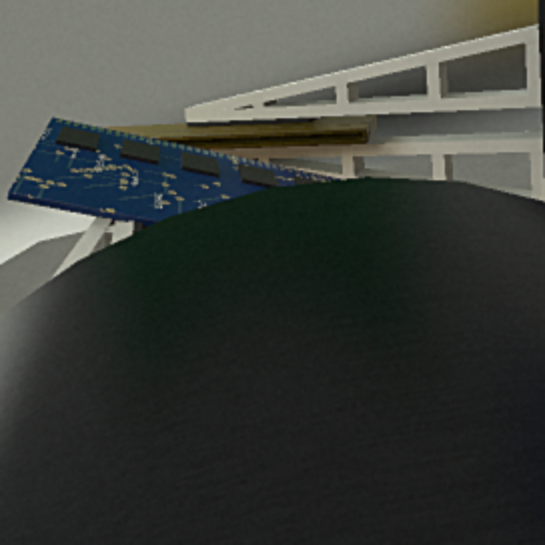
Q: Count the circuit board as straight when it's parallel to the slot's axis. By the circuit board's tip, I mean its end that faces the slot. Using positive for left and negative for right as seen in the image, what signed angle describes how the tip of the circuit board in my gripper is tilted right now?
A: 19.2°
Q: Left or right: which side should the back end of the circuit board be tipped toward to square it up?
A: Left
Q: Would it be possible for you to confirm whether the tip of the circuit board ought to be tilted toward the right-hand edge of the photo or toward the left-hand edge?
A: It ought to be tilted toward the right-hand edge.
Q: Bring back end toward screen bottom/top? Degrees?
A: Toward screen top, 5.0°
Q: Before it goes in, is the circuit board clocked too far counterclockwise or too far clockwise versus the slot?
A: clockwise
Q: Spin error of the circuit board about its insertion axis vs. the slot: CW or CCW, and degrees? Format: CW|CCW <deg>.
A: CW 19.2
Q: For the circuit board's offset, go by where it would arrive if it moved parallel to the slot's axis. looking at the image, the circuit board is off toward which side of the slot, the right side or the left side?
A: the right side
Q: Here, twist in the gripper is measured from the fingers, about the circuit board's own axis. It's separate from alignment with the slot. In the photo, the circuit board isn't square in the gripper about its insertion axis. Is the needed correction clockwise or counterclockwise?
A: Counterclockwise
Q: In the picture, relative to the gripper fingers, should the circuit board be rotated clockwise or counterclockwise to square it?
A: It should be rotated counterclockwise.
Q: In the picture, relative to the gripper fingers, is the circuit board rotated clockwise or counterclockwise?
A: It's rotated clockwise.
